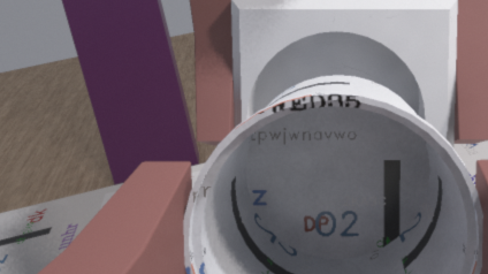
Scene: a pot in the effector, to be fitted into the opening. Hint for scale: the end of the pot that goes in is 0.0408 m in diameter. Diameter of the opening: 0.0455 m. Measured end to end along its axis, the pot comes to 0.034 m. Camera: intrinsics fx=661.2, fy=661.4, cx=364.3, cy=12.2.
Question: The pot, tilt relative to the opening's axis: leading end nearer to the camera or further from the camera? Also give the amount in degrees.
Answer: Further, 2.5°

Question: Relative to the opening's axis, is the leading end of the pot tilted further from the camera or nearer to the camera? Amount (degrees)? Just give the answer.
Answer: Further, 2.5°

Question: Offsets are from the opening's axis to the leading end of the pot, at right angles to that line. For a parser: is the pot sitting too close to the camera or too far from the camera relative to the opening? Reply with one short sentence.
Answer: It is too far from the camera.

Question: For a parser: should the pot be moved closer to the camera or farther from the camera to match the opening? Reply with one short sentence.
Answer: It should be moved closer to the camera.

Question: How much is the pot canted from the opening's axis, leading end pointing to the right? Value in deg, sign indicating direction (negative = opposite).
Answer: 0.5

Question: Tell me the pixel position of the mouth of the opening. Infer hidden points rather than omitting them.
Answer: [336, 119]

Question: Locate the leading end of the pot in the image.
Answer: [338, 169]

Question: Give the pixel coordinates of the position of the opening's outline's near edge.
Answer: [339, 31]

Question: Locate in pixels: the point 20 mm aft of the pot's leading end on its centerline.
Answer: [336, 207]

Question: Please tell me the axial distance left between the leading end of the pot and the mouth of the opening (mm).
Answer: 29 mm

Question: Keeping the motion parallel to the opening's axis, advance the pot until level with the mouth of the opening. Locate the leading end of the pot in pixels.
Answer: [339, 125]

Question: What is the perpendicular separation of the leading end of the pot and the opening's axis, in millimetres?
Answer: 2 mm
